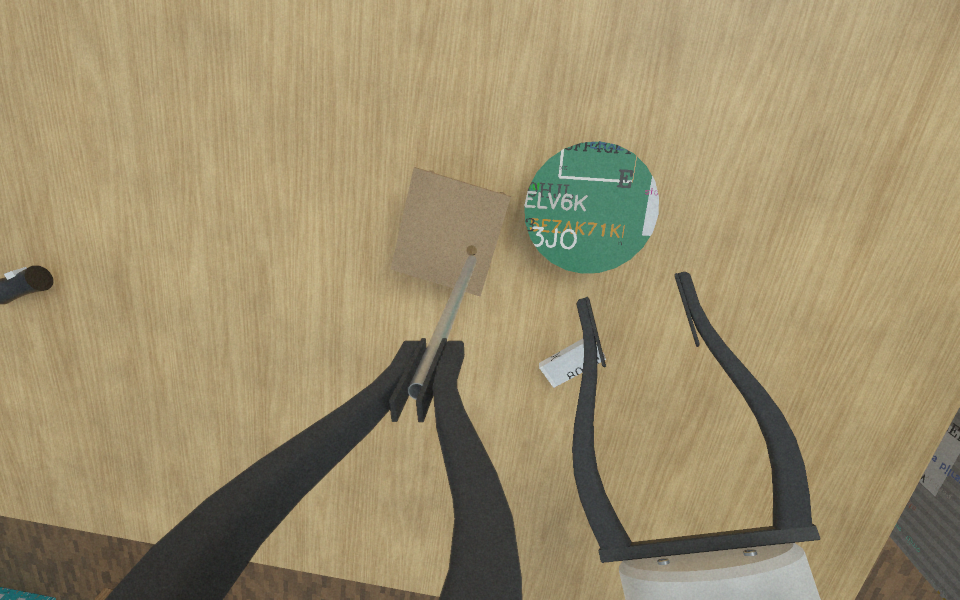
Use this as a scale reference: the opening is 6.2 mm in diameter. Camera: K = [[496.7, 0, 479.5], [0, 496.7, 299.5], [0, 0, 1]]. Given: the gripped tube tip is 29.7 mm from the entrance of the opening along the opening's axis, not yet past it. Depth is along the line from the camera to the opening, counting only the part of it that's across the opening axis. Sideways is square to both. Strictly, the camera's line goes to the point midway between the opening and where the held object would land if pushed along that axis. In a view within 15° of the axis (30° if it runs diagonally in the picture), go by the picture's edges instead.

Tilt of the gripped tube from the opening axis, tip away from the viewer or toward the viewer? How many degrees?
0°
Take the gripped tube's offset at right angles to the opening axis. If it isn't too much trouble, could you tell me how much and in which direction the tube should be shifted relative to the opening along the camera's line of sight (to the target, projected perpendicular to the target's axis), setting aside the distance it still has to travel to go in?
3.6 mm away from the camera
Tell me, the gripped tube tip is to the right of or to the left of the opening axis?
Right
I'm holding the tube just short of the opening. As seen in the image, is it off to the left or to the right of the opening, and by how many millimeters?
To the right, 2.3 mm
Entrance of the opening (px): (471,250)
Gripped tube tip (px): (471,260)
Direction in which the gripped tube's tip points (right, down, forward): [0.10, -0.34, 0.94]
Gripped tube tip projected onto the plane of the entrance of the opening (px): (477,246)
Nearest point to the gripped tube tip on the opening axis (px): (465,264)
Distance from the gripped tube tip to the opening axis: 4.3 mm
